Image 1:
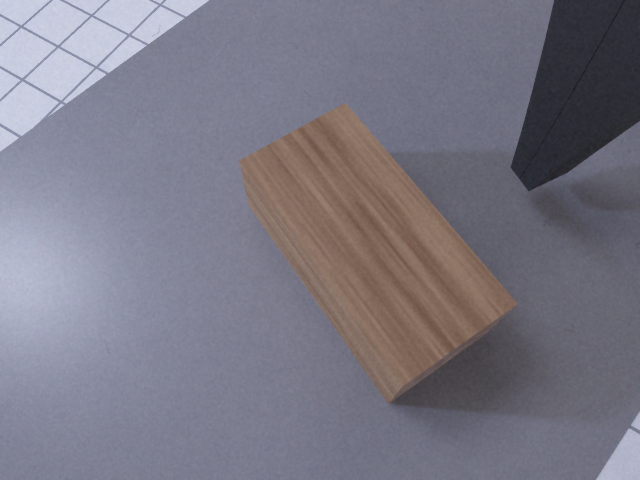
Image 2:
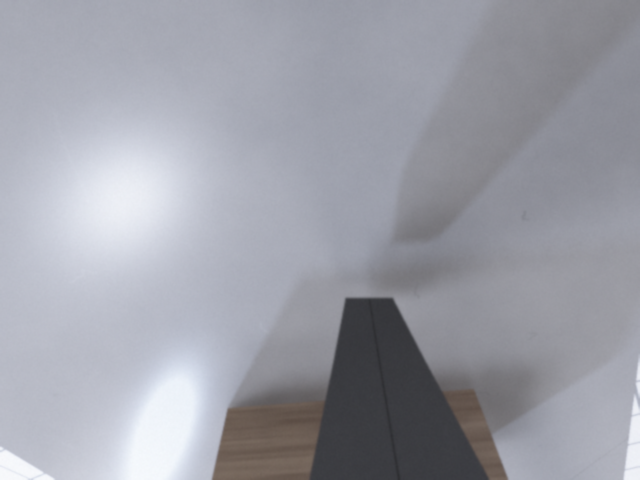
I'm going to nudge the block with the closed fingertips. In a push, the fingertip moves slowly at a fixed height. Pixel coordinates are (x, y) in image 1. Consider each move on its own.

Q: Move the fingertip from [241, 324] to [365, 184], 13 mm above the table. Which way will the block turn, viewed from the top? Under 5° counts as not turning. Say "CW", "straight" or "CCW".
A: CW

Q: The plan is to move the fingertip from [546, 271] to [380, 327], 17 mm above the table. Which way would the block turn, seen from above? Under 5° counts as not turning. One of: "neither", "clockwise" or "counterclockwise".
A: clockwise

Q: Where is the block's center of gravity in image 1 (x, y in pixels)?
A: [366, 248]

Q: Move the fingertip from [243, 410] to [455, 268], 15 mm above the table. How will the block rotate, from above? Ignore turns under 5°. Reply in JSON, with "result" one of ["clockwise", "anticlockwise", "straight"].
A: {"result": "anticlockwise"}

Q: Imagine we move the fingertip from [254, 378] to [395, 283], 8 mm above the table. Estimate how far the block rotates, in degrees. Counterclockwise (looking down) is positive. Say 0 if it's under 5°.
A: 26

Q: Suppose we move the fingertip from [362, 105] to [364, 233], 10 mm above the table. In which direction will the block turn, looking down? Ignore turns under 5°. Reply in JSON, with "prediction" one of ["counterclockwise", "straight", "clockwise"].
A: {"prediction": "counterclockwise"}
